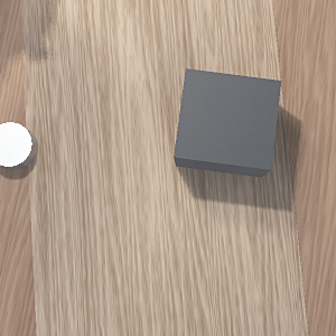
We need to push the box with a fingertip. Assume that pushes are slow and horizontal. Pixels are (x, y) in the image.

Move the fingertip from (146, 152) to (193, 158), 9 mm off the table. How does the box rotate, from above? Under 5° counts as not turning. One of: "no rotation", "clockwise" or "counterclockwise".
counterclockwise
